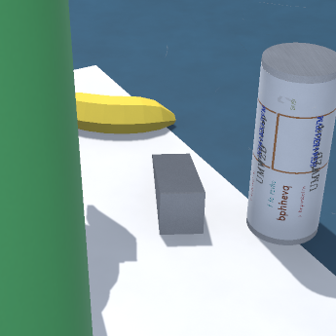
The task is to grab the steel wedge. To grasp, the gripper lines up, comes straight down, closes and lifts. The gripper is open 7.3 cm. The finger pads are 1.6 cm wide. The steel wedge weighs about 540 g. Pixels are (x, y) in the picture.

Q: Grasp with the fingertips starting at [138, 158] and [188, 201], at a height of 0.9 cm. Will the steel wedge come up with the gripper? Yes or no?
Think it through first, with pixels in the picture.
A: Way in: a finger hits the steel wedge at [183, 184].
Answer: No
